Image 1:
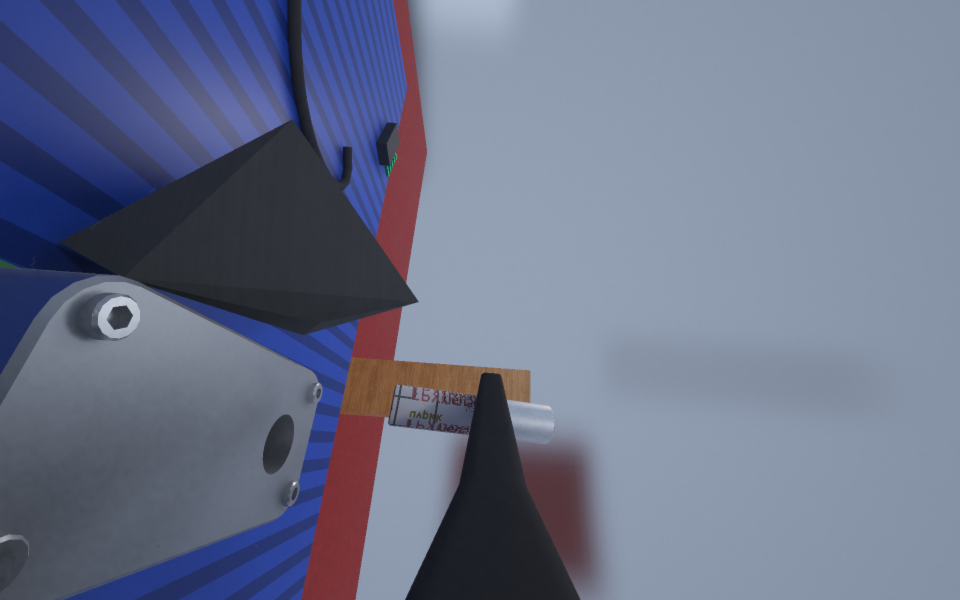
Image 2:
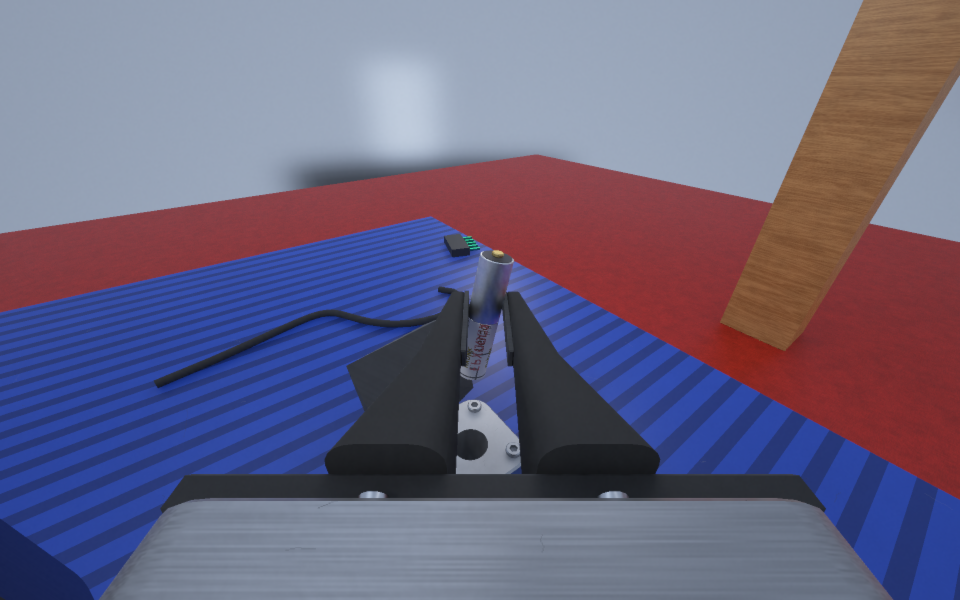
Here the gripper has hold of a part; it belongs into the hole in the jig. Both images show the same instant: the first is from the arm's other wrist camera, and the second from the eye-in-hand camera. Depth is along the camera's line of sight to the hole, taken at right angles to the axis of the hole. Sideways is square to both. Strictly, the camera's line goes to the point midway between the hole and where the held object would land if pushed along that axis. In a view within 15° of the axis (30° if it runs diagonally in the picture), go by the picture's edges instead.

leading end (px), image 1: [391, 404]
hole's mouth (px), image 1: [279, 443]
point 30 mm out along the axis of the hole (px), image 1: [411, 452]
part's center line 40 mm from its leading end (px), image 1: [534, 422]
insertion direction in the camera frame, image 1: [-1.00, -0.08, -0.01]
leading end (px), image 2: [470, 371]
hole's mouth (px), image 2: [470, 444]
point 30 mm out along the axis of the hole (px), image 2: [469, 383]
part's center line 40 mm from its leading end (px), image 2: [494, 268]
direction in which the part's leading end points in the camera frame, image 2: [-0.19, 0.88, 0.44]
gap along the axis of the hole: 22 mm
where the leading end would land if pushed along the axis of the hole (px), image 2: [471, 413]
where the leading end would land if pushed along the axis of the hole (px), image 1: [306, 398]

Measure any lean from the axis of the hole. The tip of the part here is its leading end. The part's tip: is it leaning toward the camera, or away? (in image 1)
toward

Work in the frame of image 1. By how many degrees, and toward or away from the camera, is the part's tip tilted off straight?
12 degrees, toward the camera.

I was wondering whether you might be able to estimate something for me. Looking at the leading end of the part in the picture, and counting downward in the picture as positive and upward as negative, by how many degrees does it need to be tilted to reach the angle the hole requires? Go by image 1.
+3°

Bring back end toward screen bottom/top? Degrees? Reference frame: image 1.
Toward screen top, 3°

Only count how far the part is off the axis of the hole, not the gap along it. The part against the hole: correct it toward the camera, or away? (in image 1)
toward the camera

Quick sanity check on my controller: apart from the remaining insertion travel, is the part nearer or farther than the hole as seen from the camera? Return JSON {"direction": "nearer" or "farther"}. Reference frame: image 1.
{"direction": "farther"}
